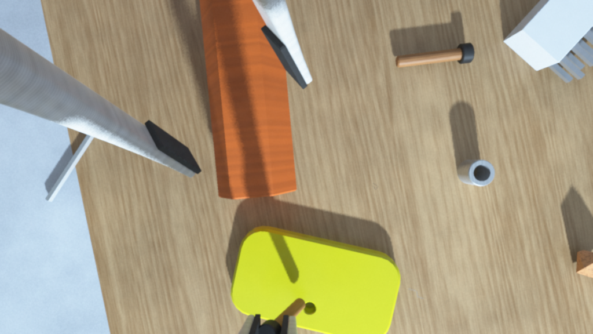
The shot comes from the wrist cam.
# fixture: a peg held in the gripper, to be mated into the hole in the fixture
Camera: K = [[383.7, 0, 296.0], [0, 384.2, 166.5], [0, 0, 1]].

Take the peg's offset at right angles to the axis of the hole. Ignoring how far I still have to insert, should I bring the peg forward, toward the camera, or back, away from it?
I should bring it back.
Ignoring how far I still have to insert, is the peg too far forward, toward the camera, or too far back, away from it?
It's too far forward.
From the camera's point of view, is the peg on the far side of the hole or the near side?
The near side
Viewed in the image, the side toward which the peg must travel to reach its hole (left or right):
Right
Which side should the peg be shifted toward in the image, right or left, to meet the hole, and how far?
Right, 4.5 mm
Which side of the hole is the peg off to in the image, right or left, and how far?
Left, 4.5 mm
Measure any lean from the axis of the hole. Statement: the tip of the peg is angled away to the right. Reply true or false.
true
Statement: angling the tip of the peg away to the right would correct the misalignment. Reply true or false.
false
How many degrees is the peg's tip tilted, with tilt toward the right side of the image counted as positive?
20°
